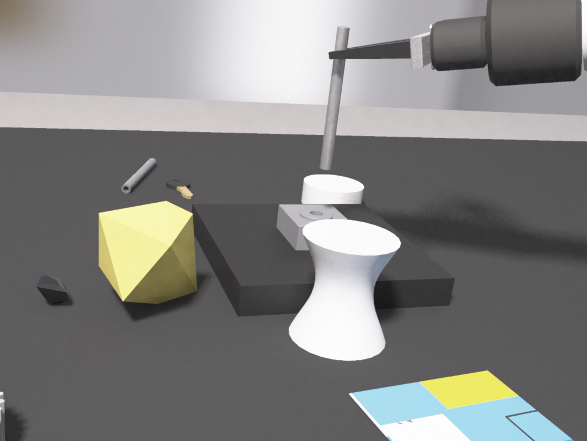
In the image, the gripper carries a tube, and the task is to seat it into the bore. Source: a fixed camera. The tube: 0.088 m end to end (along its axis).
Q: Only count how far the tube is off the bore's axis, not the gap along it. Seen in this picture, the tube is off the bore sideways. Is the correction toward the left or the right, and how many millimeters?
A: Toward the left, 2.1 mm
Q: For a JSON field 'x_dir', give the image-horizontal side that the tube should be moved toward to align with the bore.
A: left
